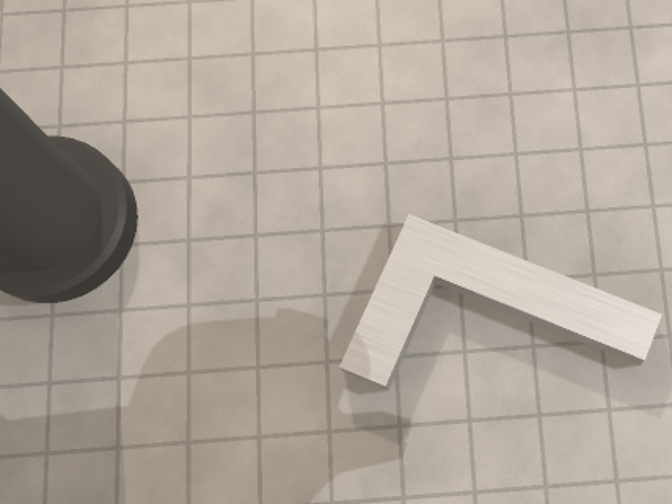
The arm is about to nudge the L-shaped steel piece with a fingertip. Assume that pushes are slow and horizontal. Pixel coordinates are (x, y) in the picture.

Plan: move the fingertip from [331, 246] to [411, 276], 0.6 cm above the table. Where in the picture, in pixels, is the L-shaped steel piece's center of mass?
[483, 300]

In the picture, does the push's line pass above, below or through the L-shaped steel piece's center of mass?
Through it

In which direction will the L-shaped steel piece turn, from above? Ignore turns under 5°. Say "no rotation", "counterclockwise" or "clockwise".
no rotation
